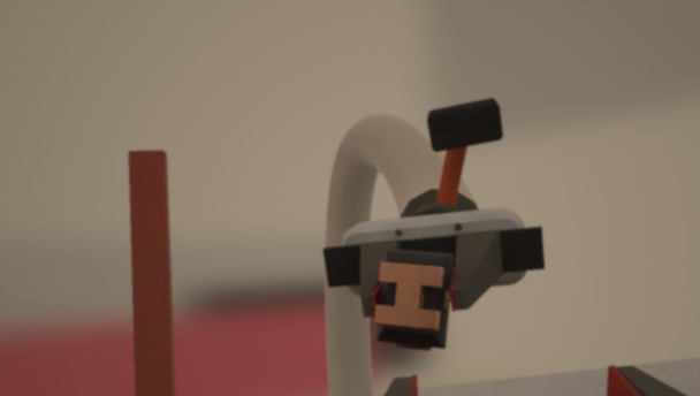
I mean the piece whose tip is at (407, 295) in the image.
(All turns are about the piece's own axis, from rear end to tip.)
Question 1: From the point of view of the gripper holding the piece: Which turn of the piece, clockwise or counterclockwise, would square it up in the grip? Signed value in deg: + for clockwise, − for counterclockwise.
10

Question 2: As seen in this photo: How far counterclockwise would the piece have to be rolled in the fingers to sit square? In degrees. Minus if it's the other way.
10

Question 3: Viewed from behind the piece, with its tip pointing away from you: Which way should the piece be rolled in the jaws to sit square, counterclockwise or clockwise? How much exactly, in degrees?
Clockwise, 10 deg
